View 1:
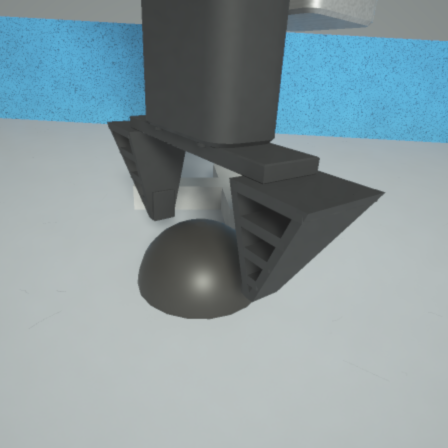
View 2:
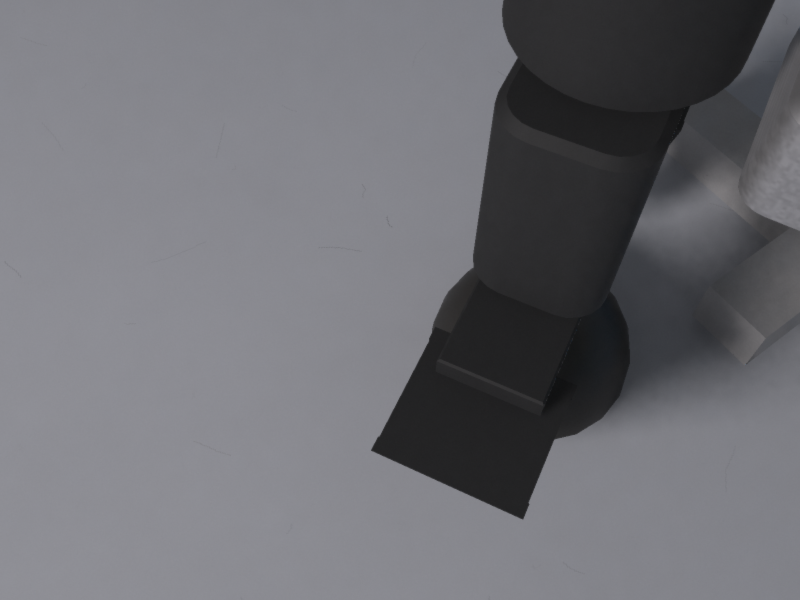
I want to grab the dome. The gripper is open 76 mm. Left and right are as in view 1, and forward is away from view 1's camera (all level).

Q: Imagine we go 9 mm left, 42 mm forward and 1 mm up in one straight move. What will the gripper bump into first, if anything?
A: The dome
